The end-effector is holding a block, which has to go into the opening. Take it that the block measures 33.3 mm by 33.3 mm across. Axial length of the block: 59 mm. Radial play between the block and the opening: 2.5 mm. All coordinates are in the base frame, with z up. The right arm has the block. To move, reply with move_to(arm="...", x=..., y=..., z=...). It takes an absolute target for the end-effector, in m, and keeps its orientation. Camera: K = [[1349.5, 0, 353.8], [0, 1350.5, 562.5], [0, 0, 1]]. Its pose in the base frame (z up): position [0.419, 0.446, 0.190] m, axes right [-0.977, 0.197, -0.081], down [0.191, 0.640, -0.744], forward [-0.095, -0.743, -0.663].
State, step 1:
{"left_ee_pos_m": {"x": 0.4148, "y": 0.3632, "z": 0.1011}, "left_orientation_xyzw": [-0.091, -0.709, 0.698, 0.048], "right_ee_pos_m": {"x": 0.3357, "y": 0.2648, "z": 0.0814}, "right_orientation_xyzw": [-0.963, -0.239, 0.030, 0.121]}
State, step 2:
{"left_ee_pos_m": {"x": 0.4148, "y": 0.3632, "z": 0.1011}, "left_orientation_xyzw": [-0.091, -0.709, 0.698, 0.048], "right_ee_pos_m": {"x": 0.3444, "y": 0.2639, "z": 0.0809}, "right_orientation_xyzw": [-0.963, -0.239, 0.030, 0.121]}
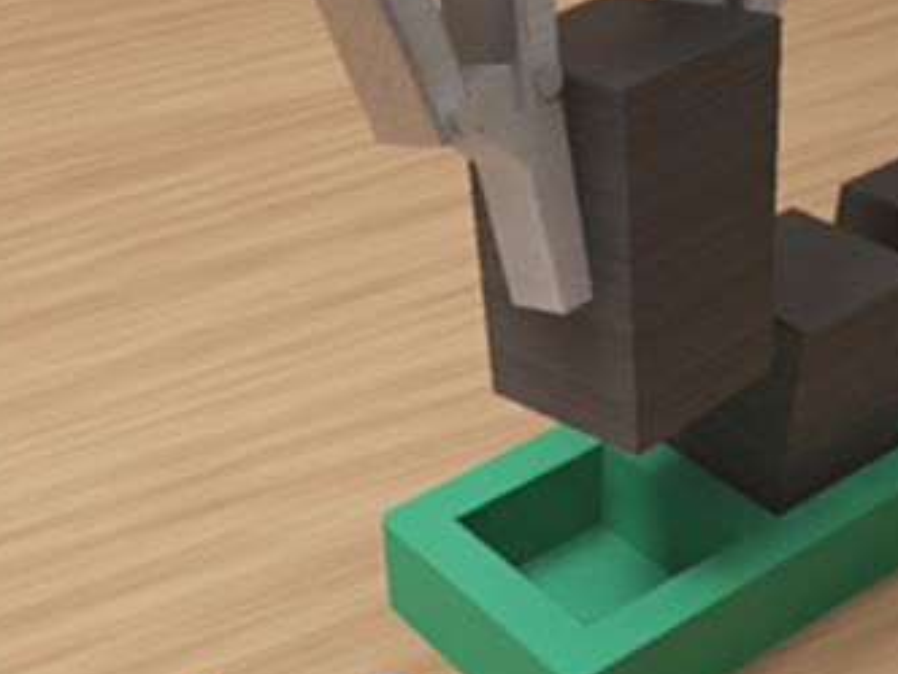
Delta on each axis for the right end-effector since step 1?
{"x": 0.0087, "y": -0.0009, "z": -0.0005}
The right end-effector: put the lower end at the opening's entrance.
move_to(arm="right", x=0.3490, y=0.2632, z=0.0491)
